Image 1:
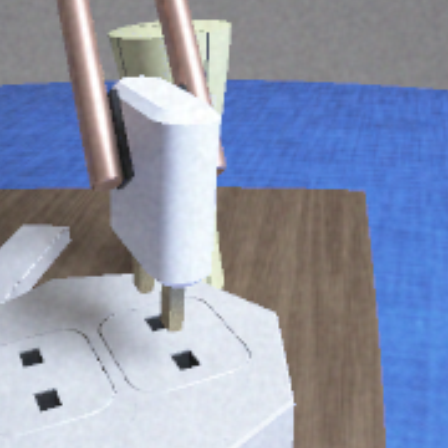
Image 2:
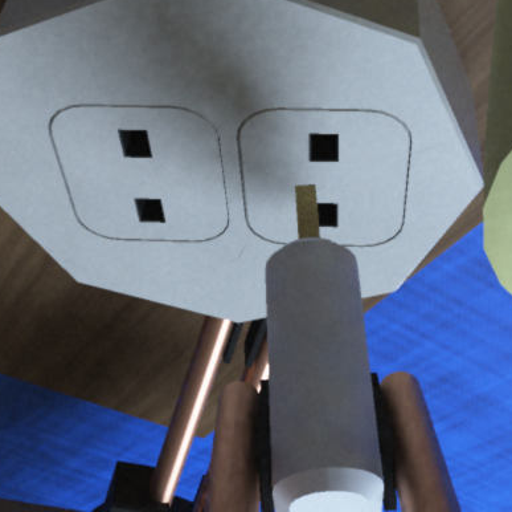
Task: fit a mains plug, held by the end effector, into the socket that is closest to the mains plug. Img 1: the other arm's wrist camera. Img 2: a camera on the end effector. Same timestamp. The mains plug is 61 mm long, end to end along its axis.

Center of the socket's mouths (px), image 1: [170, 340]
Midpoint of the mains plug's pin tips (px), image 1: [156, 307]
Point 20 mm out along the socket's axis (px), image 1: [165, 280]
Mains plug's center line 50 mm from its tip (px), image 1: [160, 134]
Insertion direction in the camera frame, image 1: [0.08, 0.84, 0.53]
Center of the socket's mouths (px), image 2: [323, 182]
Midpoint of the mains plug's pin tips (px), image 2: [307, 226]
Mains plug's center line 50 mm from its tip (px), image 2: [325, 469]
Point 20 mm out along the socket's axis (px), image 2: [321, 258]
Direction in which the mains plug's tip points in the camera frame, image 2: [-0.04, -0.72, 0.69]
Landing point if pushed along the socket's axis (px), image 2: [309, 182]
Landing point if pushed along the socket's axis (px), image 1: [160, 342]
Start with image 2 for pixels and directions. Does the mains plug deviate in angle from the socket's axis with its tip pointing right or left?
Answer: Left
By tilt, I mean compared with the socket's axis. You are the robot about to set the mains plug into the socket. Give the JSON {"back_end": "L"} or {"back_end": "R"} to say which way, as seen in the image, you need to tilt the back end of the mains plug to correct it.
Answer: {"back_end": "L"}
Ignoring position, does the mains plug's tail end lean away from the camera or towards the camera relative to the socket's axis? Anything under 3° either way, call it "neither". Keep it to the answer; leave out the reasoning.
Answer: neither
